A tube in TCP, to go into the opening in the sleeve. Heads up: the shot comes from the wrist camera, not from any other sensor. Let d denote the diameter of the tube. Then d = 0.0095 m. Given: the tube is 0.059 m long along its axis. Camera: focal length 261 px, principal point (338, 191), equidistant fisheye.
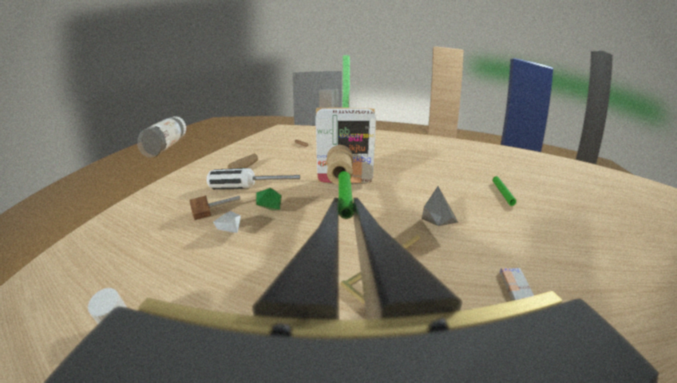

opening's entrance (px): (339, 173)
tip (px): (344, 176)
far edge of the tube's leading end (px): (344, 182)
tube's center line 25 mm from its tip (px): (345, 189)
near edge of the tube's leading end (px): (344, 171)
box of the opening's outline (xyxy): [332, 166, 346, 179]
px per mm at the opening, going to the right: 1.2
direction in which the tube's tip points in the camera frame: [0.00, -0.43, 0.90]
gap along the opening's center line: 1.7 mm
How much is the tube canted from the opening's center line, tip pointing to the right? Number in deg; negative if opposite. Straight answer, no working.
0
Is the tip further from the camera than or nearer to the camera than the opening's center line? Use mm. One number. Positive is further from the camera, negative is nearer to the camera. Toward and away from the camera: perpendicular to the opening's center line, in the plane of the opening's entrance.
2.8
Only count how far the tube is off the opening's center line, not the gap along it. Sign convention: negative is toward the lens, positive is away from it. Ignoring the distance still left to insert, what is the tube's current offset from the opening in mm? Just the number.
2.8
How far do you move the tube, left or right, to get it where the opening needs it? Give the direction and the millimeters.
3.7 mm left
